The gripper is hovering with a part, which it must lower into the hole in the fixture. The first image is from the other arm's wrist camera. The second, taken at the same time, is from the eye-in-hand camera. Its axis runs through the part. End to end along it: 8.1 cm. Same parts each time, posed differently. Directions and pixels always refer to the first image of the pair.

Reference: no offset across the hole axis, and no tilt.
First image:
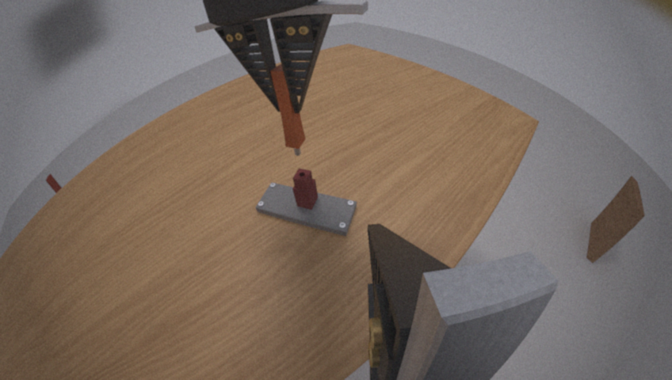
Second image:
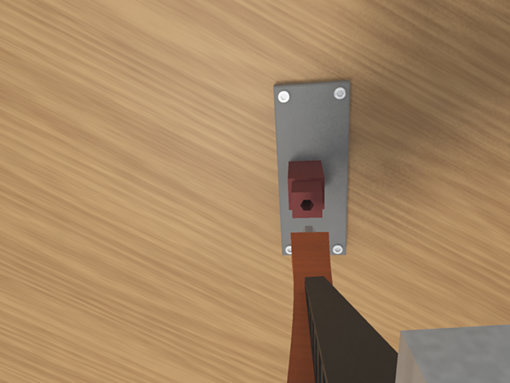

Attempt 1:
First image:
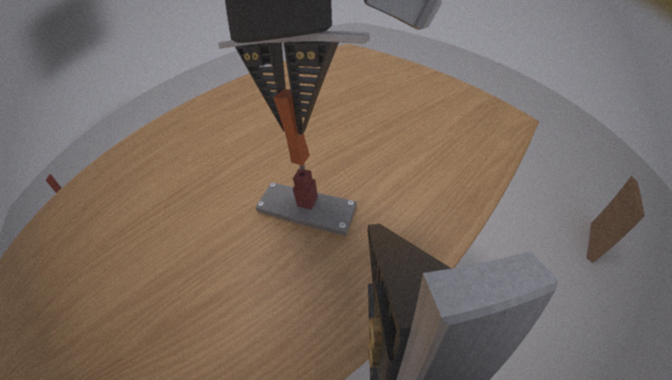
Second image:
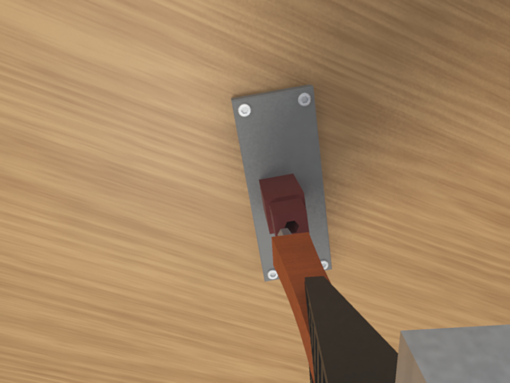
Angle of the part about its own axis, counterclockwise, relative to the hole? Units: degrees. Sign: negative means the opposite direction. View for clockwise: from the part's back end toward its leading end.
-5
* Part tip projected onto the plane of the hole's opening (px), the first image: (303, 171)
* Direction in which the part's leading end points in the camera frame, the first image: [0.07, 0.63, 0.77]

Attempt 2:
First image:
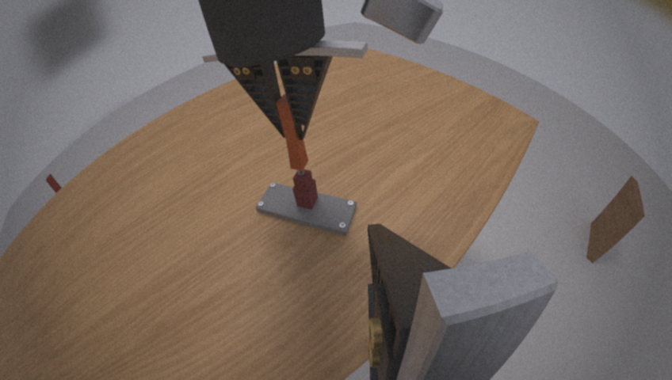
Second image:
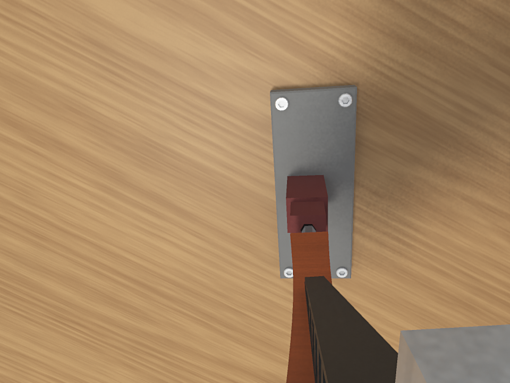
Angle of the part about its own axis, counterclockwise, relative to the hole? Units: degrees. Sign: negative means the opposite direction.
+2
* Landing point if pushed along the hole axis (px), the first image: (301, 174)
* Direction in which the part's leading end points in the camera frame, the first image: [0.04, 0.66, 0.75]
